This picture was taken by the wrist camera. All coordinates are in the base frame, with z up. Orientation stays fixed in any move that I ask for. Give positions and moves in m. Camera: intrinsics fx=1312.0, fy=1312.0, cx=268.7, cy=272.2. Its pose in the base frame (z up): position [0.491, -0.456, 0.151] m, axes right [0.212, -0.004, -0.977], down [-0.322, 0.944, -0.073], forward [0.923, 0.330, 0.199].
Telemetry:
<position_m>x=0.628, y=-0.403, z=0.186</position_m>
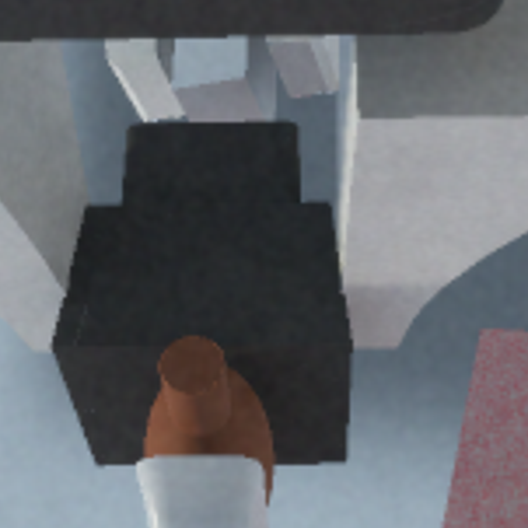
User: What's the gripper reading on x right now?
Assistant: 0.628
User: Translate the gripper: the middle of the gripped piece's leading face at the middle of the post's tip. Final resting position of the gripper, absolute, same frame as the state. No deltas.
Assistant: x=0.638, y=-0.409, z=0.188
